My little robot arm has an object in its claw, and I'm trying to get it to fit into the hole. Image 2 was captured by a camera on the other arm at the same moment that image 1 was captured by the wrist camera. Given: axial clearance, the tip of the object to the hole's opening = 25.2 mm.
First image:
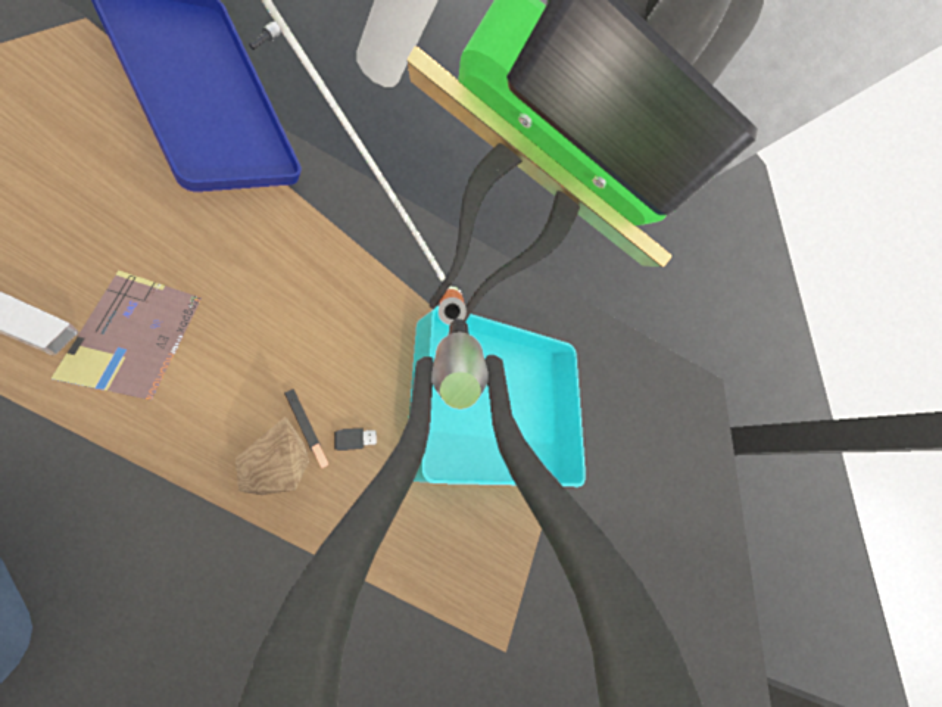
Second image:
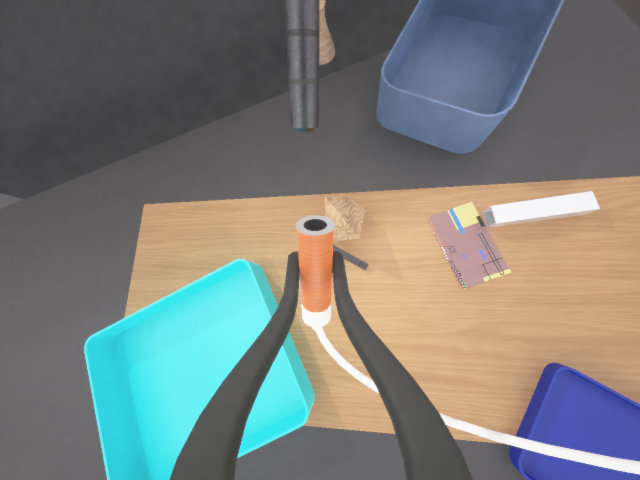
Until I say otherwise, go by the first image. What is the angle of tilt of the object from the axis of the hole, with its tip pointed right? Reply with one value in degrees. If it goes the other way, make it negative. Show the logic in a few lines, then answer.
Tip at [458, 327]
50 mm back along its center line: [460, 386]
If it were straight, that would be at [465, 383]
The difference has a component of 5.1 px left
At about 5.08 px/mm, that's 5.1 / 5.08 = 1.0 mm
Its back end leans asin(1.0 / 50) = 1° that way, so its tip points right
Answer: +1
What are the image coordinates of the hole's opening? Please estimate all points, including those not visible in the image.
[452, 311]
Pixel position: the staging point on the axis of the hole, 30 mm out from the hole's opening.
[453, 328]
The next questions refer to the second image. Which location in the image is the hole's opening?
[315, 224]
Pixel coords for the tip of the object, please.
[305, 130]
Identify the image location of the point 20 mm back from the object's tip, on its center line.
[302, 14]
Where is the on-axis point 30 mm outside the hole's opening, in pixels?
[313, 106]
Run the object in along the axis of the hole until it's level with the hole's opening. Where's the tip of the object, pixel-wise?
[308, 225]
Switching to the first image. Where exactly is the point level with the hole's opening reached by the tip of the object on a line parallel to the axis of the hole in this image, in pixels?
[457, 313]
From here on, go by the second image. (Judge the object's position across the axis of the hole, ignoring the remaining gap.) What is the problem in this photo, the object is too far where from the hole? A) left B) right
A
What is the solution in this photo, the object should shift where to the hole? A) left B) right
B
